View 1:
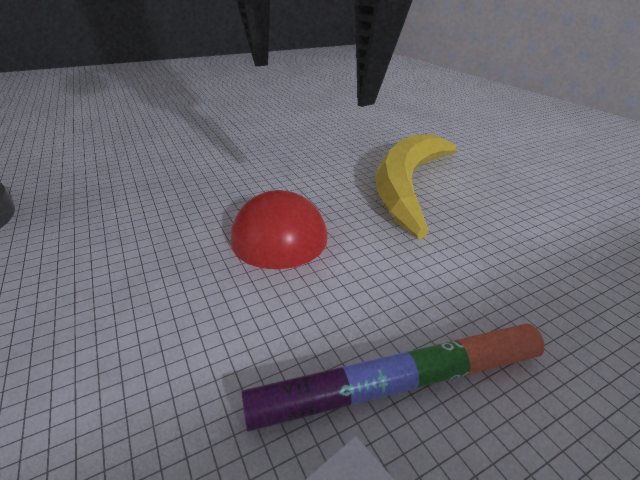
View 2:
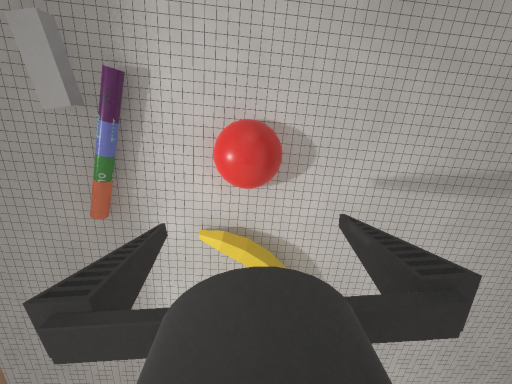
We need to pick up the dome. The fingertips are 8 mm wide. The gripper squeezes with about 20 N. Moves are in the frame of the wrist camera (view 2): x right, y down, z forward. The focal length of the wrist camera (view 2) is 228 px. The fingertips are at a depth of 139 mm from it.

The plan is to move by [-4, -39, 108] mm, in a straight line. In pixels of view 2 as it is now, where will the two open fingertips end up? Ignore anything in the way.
[202, 177] and [299, 172]

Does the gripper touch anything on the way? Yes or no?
Yes
